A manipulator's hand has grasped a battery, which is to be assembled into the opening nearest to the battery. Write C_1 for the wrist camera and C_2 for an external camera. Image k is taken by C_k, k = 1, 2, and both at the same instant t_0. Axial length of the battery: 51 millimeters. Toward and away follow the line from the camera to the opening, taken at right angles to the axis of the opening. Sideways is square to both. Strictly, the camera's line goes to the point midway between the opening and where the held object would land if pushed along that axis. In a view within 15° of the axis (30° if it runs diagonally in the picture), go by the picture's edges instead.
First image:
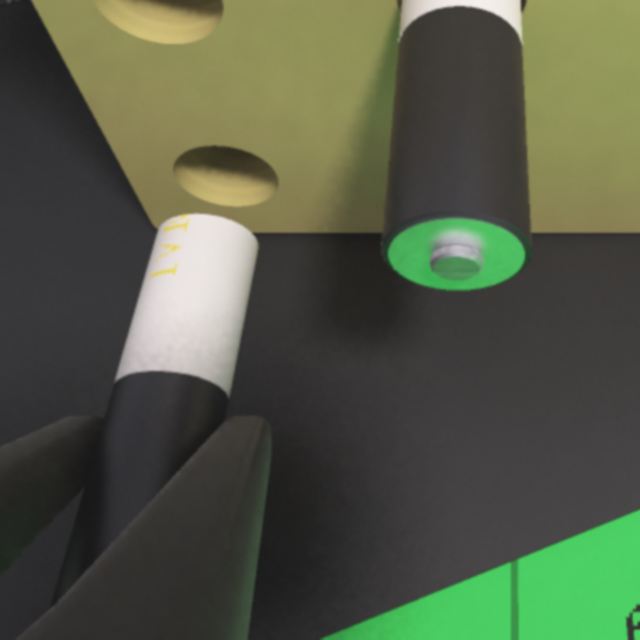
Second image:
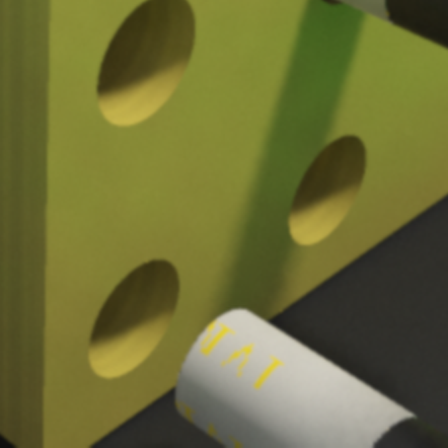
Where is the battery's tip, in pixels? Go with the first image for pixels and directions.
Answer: (209, 239)
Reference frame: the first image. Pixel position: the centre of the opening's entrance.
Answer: (226, 177)
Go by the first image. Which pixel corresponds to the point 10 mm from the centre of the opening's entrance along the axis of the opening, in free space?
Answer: (213, 232)
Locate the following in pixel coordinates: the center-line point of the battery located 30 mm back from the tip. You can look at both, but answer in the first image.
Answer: (158, 449)
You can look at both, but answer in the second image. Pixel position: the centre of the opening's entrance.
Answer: (134, 318)
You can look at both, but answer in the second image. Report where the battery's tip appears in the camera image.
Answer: (214, 362)
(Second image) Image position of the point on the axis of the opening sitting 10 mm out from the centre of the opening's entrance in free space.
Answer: (199, 362)
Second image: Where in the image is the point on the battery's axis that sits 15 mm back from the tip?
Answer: (321, 433)
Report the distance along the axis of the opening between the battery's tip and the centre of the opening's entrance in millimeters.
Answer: 12 mm
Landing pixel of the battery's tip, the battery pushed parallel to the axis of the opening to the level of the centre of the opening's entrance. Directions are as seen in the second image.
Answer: (135, 310)
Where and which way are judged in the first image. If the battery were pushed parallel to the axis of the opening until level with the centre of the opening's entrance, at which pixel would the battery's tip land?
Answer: (224, 172)
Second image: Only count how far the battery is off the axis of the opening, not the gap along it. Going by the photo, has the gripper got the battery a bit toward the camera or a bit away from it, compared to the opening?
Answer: A bit toward the camera, 1 mm.
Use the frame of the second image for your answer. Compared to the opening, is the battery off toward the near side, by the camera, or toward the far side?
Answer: Toward the near side, 1 mm.
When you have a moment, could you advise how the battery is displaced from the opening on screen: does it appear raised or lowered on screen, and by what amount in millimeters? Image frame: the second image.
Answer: Raised, 1 mm
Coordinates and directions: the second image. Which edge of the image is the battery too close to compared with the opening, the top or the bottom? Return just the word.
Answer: top
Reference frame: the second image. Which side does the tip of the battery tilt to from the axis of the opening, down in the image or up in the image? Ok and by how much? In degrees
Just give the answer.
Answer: 0 degrees
